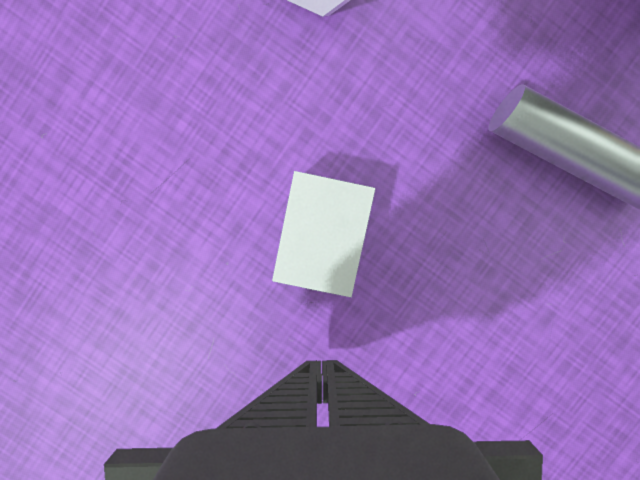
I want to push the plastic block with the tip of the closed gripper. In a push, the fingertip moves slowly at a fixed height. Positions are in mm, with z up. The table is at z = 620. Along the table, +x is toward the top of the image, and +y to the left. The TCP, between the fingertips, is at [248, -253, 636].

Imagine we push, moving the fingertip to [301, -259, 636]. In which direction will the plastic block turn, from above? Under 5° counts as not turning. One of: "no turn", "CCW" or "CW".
CCW

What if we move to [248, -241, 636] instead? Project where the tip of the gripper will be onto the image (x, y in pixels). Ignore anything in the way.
[295, 370]
